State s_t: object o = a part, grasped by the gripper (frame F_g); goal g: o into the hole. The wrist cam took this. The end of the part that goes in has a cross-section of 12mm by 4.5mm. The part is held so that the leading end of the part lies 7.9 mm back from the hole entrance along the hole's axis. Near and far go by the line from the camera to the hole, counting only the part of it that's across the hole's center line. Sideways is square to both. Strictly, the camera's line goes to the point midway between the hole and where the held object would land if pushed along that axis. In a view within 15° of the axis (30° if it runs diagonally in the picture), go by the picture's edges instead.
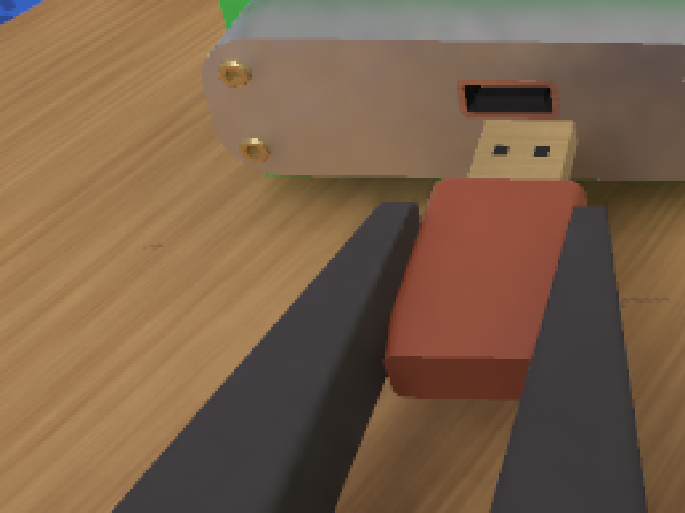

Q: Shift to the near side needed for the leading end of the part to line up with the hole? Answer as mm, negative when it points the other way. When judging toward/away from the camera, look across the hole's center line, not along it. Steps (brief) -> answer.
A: Tip at [531, 131], hole at [508, 99]
Gap along the axis ≈ 7.9 mm
Pushed straight in, it lands at [544, 95]
Its miss has a component of 14.8 px to the near side
Scale that way ≈ 5.62 px/mm
Offset = 14.8 / 5.62 = 2.6 mm
Answer: -2.6
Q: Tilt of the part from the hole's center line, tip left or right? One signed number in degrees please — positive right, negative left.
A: -3
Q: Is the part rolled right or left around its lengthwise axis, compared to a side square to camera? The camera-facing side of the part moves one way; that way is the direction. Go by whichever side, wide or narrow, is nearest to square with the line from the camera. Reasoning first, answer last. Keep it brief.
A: Across its tip, its midline runs from [487, 130] to [576, 131]
Square to the camera, that would run from [487, 120] to [575, 141]
So it's rolled about 17° left
Answer: left
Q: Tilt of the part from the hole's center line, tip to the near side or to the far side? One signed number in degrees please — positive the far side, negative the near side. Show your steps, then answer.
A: Tip at [531, 131]
30 mm back along its center line: [480, 321]
If it were straight, that would be at [475, 298]
The difference has a component of 22.7 px to the far side
At about 6.21 px/mm, that's 22.7 / 6.21 = 3.7 mm
Its tail end leans asin(3.7 / 30) = 7° that way, so its tip points to the near side
Answer: -7
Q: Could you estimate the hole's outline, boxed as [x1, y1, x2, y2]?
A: [463, 85, 553, 113]
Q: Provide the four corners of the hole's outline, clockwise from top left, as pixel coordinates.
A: [463, 85], [550, 86], [553, 113], [467, 112]
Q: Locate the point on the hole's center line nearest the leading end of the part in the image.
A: [495, 135]
